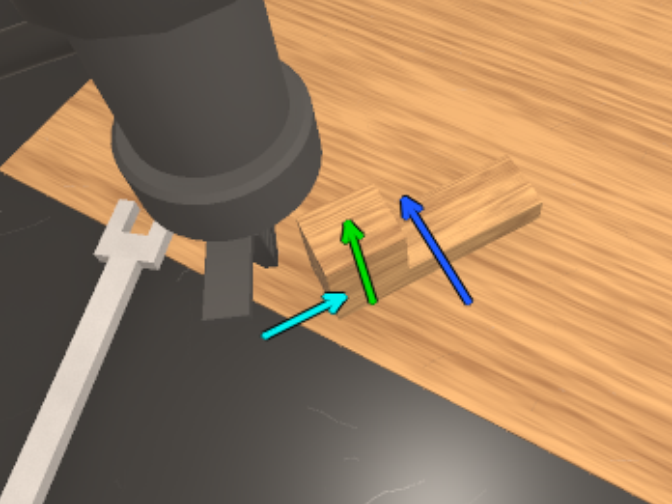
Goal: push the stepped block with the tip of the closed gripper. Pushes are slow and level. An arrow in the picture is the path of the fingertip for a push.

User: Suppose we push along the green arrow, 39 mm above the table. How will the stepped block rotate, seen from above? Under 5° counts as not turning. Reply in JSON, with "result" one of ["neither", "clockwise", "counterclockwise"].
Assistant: {"result": "clockwise"}
